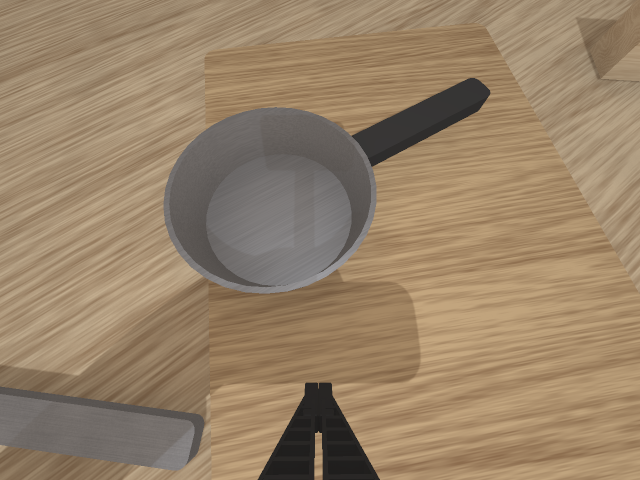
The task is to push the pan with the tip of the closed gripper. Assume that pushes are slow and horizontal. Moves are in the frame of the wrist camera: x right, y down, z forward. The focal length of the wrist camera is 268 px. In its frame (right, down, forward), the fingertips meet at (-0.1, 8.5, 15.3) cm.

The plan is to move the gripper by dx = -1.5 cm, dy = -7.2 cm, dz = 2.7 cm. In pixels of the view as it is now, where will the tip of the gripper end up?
(296, 259)

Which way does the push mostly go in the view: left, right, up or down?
up

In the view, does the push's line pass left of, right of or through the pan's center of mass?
Through it

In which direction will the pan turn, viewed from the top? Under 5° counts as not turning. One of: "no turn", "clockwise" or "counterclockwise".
no turn

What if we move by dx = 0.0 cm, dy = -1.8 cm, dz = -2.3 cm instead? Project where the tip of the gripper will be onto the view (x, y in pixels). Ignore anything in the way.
(318, 380)

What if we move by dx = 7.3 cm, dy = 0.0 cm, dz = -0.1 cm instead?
(447, 390)

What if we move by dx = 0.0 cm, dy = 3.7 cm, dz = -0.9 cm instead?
(318, 468)

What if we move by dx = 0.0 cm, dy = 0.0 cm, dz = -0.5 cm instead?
(318, 395)

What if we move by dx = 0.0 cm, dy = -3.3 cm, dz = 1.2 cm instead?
(318, 324)
